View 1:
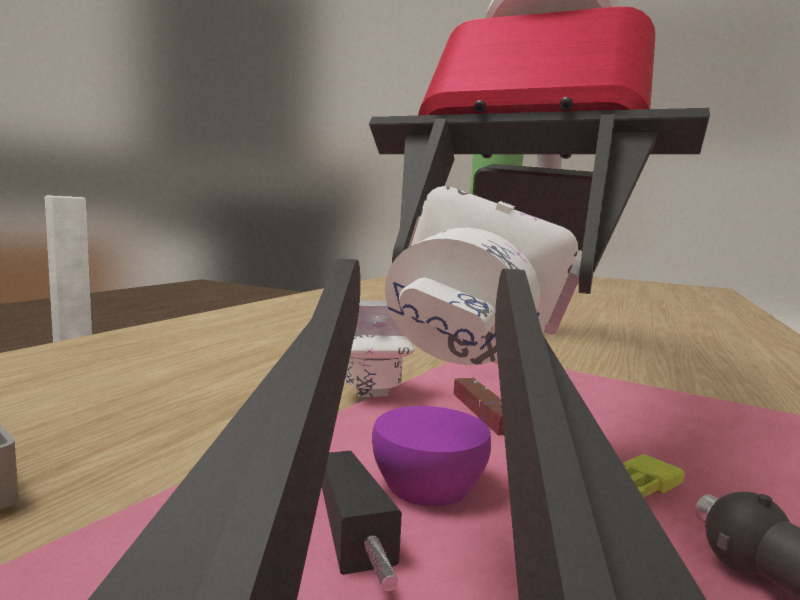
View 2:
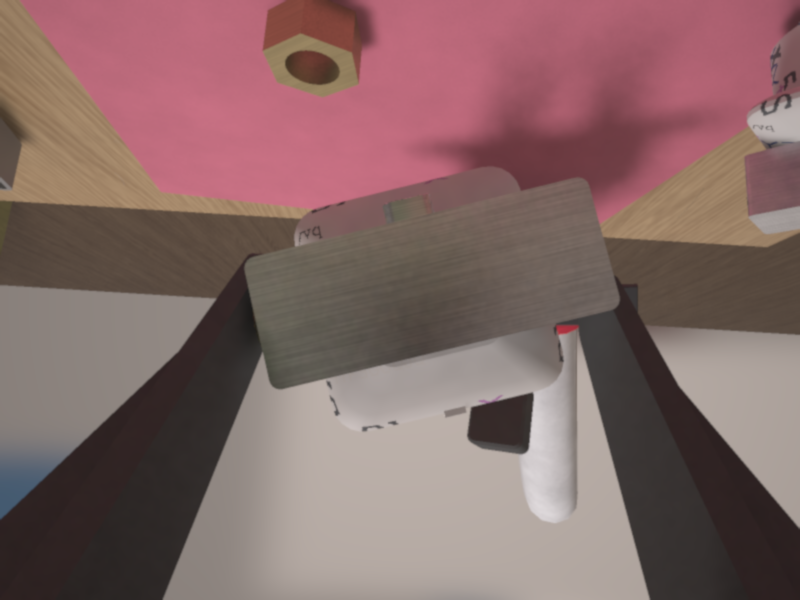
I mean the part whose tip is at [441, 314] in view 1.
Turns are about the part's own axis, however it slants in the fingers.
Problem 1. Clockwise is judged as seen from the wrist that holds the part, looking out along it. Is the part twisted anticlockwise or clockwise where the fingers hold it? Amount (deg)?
anticlockwise, 17.4°

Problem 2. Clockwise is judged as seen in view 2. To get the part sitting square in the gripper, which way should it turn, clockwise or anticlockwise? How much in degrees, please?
clockwise, 17.4°

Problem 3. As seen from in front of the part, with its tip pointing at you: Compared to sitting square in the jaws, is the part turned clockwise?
yes

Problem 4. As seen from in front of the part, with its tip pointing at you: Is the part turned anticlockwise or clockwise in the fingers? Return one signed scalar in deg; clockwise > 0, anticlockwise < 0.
+17.4
